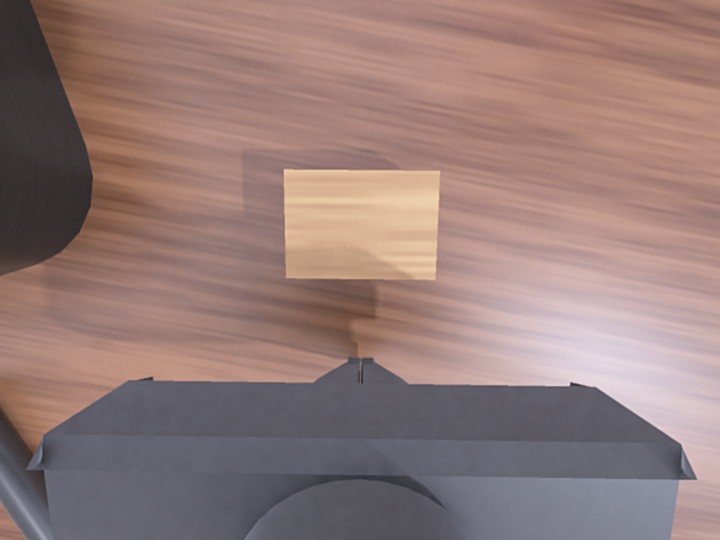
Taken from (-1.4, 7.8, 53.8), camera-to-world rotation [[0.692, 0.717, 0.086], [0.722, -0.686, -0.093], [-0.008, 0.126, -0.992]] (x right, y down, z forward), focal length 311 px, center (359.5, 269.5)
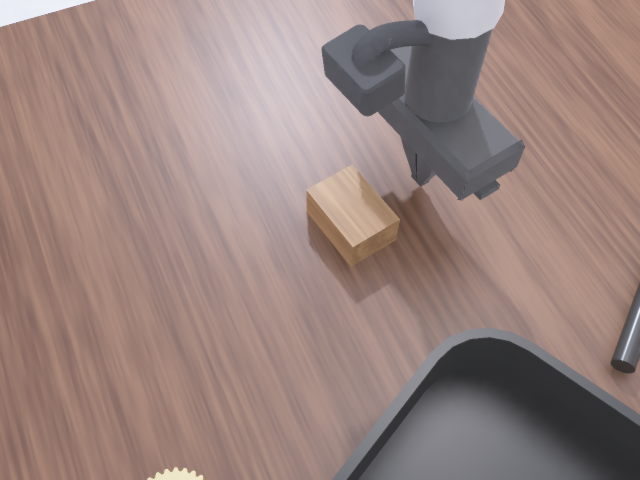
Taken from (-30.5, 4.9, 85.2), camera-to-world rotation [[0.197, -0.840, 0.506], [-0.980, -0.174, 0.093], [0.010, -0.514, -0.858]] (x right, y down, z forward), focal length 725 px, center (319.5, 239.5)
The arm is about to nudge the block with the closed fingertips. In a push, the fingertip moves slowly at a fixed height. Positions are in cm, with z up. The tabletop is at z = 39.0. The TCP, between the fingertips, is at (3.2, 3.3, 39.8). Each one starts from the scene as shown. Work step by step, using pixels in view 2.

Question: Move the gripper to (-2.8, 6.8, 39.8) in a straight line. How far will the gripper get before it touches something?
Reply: Path of the gripper's tip: (419, 179) to (362, 236)
Height above the table: 0.8 cm to 0.8 cm
After 4.0 cm, a finger hits the block at (383, 201).
Answer: About 4.0 cm

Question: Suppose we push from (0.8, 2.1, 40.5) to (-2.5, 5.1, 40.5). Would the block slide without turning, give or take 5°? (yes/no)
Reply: Center of mass: (351, 215)
Path: (433, 201) to (387, 231)
Looking along the push, its line passes 2.7 cm left of the center of mass.
Pushing on the left turns it clockwise.
Answer: no

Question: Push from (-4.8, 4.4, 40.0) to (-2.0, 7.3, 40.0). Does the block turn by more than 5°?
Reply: Center of mass: (351, 215)
Path: (391, 265) to (357, 224)
Looking along the push, its line passes 0.1 cm right of the center of mass.
That leaves almost no lever to turn it.
Answer: No

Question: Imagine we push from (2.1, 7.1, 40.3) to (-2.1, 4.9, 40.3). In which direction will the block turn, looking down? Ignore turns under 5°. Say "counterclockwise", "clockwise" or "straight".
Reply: Center of mass: (351, 215)
Path: (369, 178) to (389, 228)
Looking along the push, its line passes 2.3 cm left of the center of mass.
Pushing on the left turns it clockwise.
Answer: clockwise

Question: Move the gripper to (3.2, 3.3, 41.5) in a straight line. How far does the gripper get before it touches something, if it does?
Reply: Path of the gripper's tip: (419, 179) to (422, 165)
Height above the table: 0.8 cm to 2.5 cm
Nothing is in the way.
Answer: All the way

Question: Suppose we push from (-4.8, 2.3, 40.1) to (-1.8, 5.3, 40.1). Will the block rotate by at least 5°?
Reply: Center of mass: (351, 215)
Path: (420, 268) to (385, 226)
Looking along the push, its line passes 1.6 cm right of the center of mass.
Pushing on the right turns it counterclockwise.
Answer: Yes

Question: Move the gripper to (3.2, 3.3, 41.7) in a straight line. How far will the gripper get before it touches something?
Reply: Path of the gripper's tip: (419, 179) to (423, 164)
Height above the table: 0.8 cm to 2.7 cm
Nothing is in the way.
Answer: All the way
